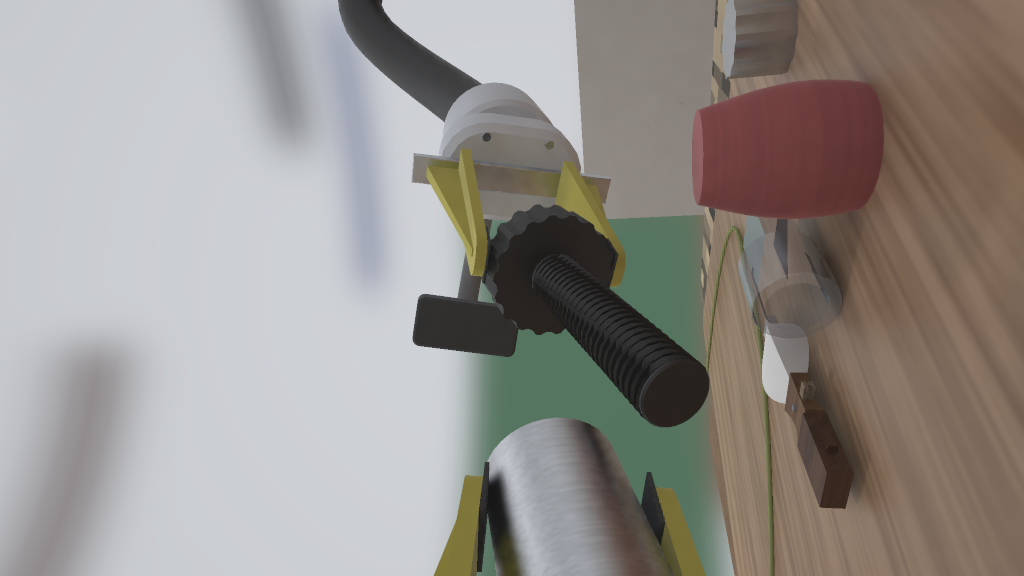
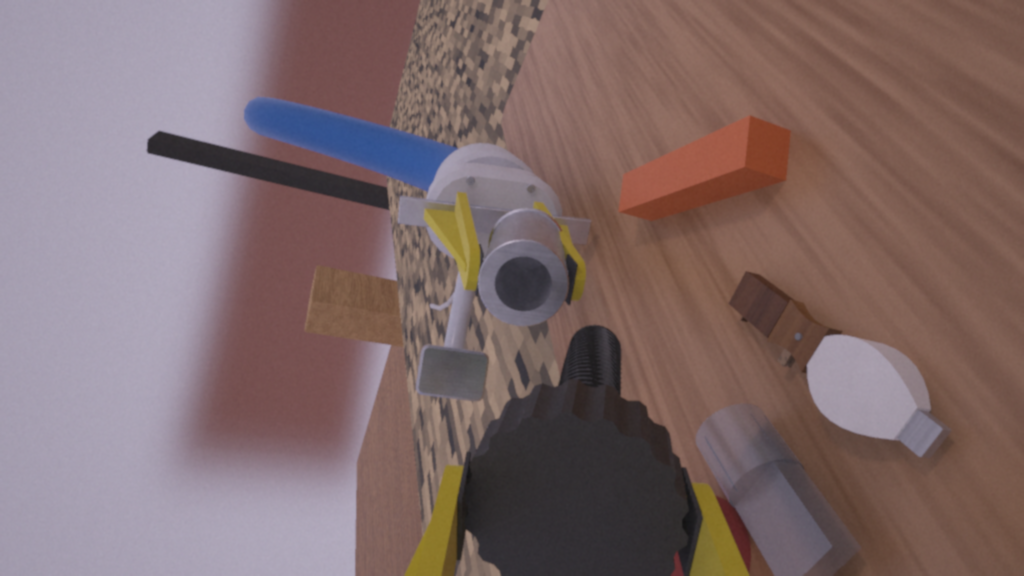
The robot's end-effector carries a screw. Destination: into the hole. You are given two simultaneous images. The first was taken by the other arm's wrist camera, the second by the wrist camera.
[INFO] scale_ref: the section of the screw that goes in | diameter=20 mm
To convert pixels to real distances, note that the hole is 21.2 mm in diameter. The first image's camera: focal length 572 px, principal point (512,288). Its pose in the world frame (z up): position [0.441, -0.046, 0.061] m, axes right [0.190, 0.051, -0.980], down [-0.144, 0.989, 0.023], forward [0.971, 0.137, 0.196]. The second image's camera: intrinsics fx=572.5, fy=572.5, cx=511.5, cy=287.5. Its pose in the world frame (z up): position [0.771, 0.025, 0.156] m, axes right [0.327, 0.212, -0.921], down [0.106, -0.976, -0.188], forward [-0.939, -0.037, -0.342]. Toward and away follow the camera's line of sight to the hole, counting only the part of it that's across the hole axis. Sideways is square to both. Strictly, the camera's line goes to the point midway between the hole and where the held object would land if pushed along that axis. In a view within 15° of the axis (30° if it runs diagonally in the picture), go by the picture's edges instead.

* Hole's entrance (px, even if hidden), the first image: (550,473)
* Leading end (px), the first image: (676,395)
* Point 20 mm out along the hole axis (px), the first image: (535,424)
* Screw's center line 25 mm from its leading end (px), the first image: (628,348)
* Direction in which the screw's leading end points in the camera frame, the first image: [0.29, 0.36, -0.89]
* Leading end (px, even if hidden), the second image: (594,348)
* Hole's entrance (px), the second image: (523,284)
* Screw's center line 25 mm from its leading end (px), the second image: (591,374)
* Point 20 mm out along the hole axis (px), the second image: (521,301)
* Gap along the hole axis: 1.5 mm
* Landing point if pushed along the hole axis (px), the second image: (594,346)
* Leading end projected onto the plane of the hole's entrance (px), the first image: (679,399)
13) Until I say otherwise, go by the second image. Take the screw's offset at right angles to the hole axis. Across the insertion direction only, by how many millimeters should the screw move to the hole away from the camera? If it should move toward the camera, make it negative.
-27.2 mm
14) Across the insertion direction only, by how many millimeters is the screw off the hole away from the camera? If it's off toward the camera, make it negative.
+27.2 mm
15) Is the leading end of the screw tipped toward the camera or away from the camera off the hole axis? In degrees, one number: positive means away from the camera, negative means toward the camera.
3
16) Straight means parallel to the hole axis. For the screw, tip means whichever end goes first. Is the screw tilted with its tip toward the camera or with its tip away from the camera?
It's tilted 3° with its tip away from the camera.
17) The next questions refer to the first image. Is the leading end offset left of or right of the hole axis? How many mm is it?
36.3 mm right
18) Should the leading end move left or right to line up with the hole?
Left
